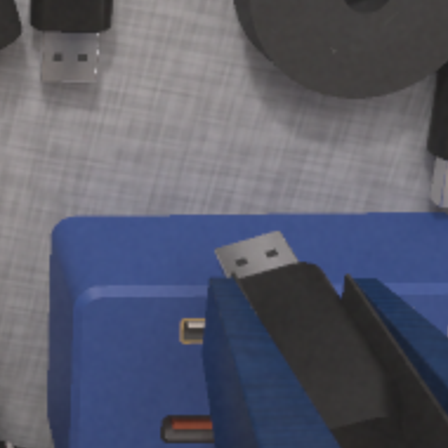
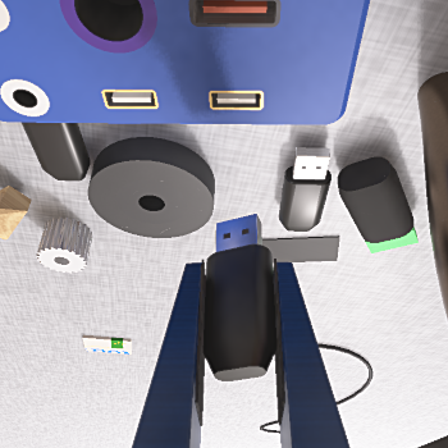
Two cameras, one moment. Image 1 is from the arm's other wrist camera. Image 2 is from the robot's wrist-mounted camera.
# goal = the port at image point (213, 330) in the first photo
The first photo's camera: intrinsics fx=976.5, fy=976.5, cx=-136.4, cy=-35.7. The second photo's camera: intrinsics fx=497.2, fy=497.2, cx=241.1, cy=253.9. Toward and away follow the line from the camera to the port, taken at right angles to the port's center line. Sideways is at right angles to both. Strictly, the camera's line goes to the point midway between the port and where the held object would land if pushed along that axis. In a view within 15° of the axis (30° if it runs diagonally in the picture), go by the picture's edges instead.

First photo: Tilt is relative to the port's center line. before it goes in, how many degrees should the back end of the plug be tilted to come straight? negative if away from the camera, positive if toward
+3°

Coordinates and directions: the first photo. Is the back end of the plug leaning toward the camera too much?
No

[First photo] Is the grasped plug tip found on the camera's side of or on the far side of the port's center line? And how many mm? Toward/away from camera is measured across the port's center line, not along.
camera's side, 24.7 mm

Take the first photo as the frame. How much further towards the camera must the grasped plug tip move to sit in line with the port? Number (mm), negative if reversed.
-24.7

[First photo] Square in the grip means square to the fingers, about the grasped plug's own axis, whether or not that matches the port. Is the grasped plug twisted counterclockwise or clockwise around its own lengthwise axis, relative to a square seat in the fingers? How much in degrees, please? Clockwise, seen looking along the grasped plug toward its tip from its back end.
counterclockwise, 20°

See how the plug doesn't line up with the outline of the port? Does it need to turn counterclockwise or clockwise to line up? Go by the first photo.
clockwise

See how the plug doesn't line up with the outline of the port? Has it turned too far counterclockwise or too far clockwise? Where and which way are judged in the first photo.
counterclockwise

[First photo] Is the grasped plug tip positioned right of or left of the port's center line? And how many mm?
right, 13.8 mm

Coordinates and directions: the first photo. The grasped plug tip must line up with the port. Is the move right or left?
left

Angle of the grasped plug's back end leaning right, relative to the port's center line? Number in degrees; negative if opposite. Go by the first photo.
-4

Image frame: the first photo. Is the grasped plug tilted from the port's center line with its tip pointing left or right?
right
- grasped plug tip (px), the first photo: (249, 249)
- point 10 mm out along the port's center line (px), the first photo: (230, 361)
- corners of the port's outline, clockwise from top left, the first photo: (183, 320), (244, 320), (242, 340), (182, 341)
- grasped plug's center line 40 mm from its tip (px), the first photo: (341, 415)
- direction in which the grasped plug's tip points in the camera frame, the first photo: [0.05, -0.31, 0.95]
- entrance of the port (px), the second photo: (236, 100)
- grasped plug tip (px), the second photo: (238, 222)
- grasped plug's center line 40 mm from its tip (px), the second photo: (239, 354)
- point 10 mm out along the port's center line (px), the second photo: (235, 128)
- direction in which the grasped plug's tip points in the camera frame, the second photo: [-0.01, -0.80, 0.60]
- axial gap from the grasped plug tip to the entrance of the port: 17.2 mm
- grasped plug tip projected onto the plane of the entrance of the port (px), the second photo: (239, 175)
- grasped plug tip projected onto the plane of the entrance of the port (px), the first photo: (217, 203)
